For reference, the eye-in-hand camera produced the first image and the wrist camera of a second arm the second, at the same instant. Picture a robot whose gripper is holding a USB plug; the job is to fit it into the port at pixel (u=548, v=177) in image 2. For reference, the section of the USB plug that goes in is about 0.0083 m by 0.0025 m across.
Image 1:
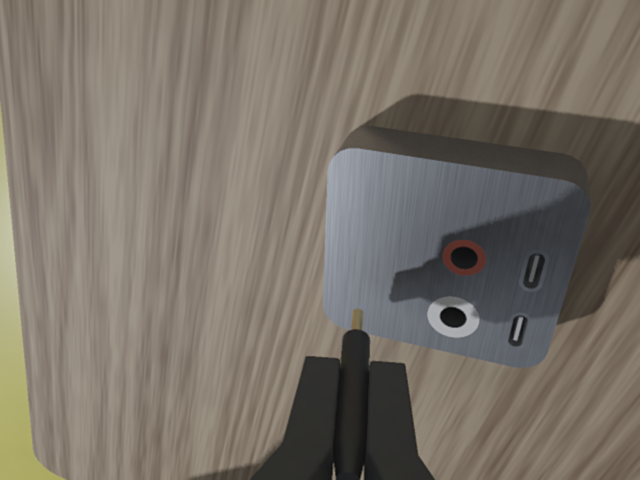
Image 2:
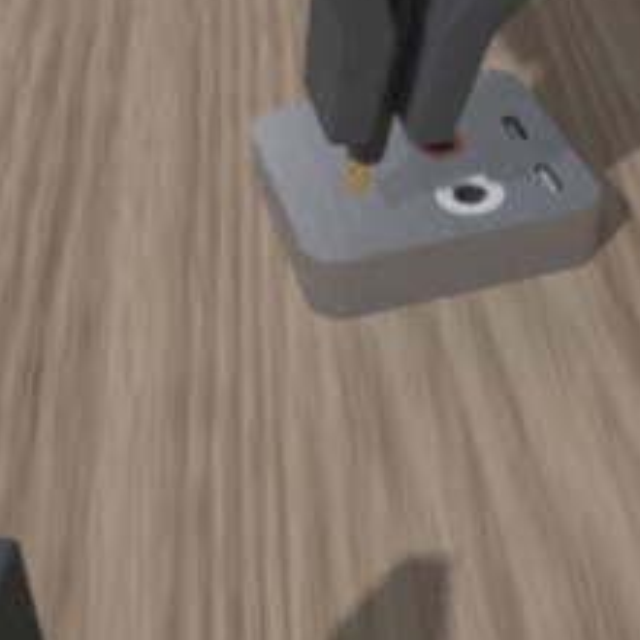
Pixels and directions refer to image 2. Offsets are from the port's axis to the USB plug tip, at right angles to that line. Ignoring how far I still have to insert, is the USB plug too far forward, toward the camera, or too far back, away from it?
It's too far forward.
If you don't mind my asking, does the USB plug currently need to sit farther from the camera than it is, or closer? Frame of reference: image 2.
farther
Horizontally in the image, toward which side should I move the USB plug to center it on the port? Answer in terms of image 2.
The right.
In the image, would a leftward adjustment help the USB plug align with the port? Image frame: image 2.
No
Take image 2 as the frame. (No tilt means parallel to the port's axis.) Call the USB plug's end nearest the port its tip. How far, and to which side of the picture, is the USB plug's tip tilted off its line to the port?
14° to the left
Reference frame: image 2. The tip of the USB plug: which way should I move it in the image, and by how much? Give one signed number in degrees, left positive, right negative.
-14°
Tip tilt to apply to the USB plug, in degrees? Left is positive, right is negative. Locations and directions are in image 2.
-14°
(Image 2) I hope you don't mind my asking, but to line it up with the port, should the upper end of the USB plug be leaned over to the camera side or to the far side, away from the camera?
Far side
